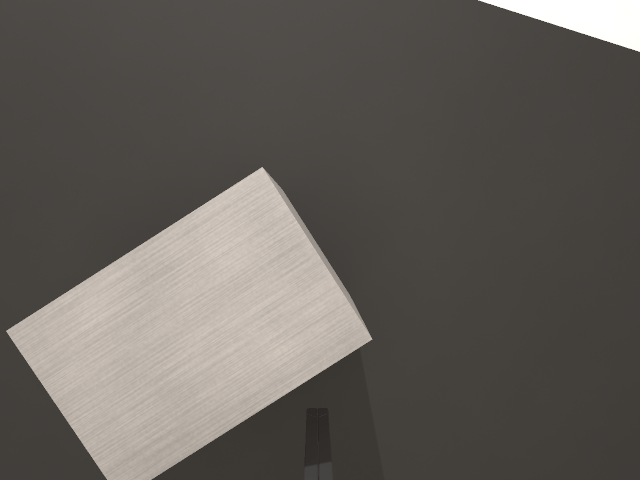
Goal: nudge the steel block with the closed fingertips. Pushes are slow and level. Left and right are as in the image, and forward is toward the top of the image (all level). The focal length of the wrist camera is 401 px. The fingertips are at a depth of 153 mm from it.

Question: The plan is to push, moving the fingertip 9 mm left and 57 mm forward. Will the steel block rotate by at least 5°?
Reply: Yes.

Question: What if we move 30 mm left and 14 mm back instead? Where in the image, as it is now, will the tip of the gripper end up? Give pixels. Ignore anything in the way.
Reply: [239, 455]
